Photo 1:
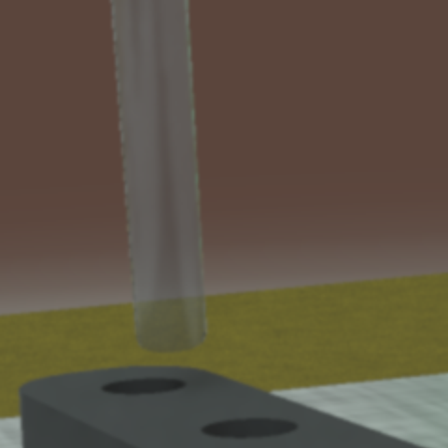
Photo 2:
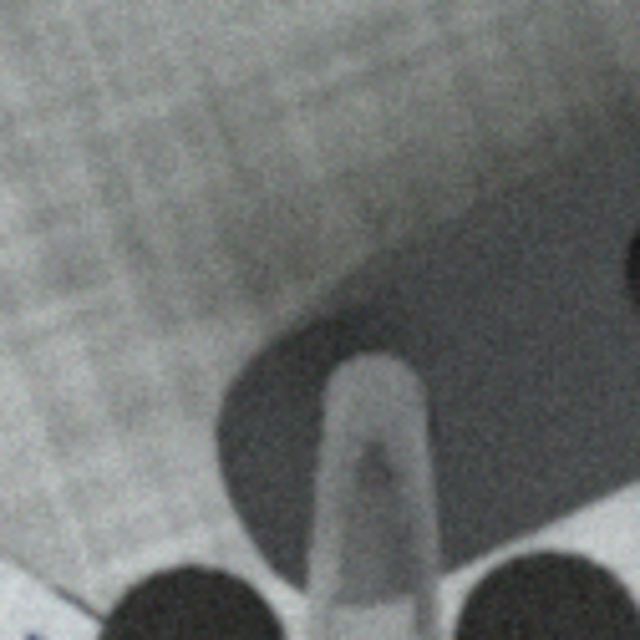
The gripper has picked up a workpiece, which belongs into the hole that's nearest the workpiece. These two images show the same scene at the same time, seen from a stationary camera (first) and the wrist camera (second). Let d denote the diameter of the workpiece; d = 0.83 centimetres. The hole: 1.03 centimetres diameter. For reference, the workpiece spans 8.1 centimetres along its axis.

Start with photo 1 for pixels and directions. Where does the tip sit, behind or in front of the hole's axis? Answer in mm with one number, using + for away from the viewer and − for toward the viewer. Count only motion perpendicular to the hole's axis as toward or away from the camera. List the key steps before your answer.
Photo 1: tip at (171, 341), hole at (143, 386)
Photo 2: tip at (374, 401), hole at (374, 428)
Let g be the gap along the axis, d the offset away from photo 1's camera, and s the offset to the right in photo 1
s ≈ 3.5 mm
In photo 1 it looks 5.1 mm out along the axis: 0.98 g + 0.18 d = 5.1
In photo 2 it looks -1.3 mm across the axis (right is positive): -0.75 d - 0.66 s = -1.3
Solving: g = 5.5 mm, d = -1.3 mm
=> -1.3
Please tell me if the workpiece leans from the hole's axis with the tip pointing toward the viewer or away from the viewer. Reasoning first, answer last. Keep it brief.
If it were straight, the workpiece would be seen about 81° from end-on
It's seen about 71° from end-on
Its rear end leans 81 - 71 = 10° toward the viewer, so its tip points away from the viewer
=> Away
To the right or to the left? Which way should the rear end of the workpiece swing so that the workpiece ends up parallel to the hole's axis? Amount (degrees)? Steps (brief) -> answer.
Tip at (171, 341)
30 mm back along its center line: (155, 89)
If it were straight, that would be at (162, 82)
The difference has a component of 7.6 px to the left
At about 8.88 px/mm, that's 7.6 / 8.88 = 0.9 mm
Its rear end leans asin(0.9 / 30) = 2° that way, so its tip points to the right
=> Right, 2°
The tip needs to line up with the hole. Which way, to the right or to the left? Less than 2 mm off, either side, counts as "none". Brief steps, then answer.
Tip at (171, 341), hole at (143, 386)
Gap along the axis ≈ 5.4 mm
Pushed straight in, it lands at (173, 386)
Its miss has a component of 29.4 px to the right
Scale that way ≈ 8.42 px/mm
Offset = 29.4 / 8.42 = 3.5 mm
=> Left
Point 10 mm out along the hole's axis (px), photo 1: (140, 303)
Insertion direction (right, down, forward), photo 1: [0.07, 0.96, 0.27]
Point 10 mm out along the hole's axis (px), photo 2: (353, 458)
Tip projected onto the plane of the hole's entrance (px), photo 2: (385, 386)
